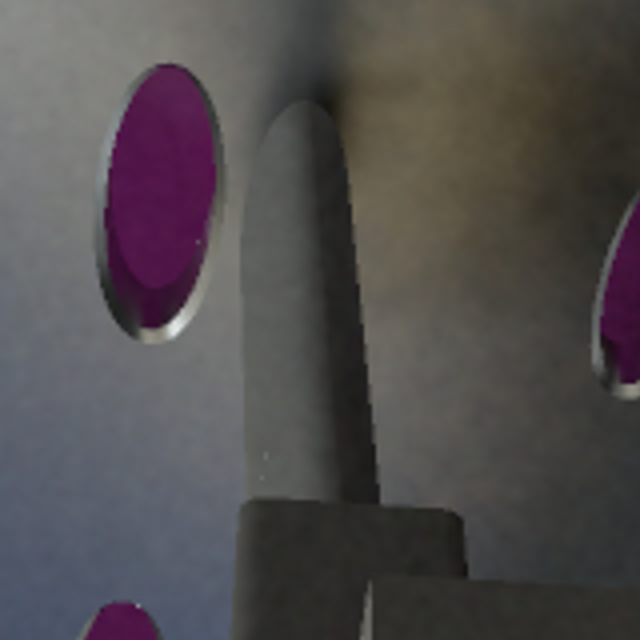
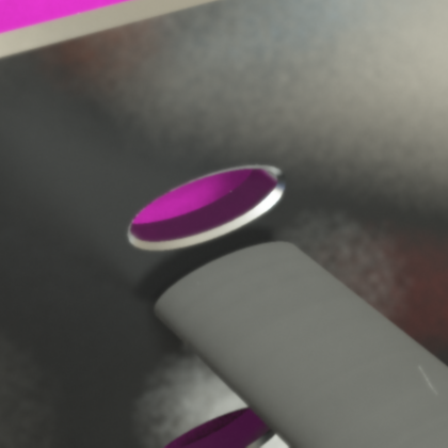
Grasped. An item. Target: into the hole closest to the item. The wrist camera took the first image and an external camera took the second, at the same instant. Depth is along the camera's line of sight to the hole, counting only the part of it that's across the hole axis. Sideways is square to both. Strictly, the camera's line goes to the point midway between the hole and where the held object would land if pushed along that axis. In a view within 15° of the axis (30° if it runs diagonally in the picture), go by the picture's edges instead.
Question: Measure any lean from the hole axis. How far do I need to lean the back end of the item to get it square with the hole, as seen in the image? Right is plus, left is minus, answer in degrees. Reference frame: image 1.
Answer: -2.6°
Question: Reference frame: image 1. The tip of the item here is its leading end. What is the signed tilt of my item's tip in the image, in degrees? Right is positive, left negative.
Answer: -2.6°
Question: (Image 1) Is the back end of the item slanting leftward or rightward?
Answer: It slants rightward.
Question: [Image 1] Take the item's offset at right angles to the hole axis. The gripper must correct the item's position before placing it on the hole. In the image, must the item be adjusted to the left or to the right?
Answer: To the left
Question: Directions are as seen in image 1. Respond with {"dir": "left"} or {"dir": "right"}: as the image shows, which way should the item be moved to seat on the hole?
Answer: {"dir": "left"}
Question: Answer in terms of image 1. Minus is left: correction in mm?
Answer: -11.7 mm
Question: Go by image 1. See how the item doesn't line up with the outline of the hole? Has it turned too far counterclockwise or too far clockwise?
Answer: counterclockwise
